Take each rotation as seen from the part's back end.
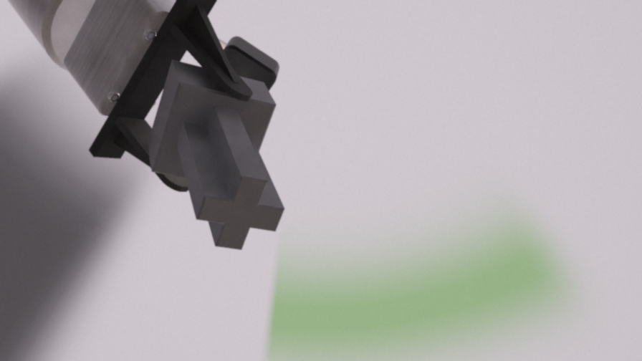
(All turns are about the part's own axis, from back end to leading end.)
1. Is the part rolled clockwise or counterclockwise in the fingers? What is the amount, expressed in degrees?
Clockwise, 13 degrees

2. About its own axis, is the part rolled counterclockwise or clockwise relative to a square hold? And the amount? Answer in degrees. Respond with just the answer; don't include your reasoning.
Clockwise, 13 degrees
